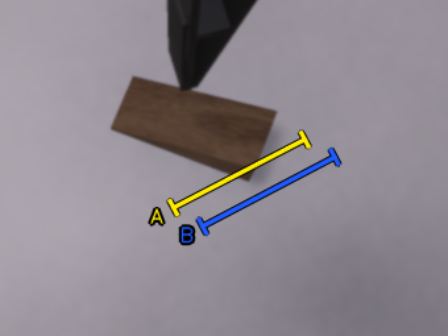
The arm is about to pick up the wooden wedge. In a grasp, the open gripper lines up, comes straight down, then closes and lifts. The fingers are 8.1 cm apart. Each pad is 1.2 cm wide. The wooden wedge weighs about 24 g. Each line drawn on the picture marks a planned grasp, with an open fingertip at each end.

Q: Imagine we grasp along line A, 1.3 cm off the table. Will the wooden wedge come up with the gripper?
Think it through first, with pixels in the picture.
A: Open fingertips: (173, 207) and (304, 139)
Way in: clear.
The fingers overlap it by 1.2 cm from their tips.
They meet a corner or a slope.
That's too steep for friction to hold.
Answer: No
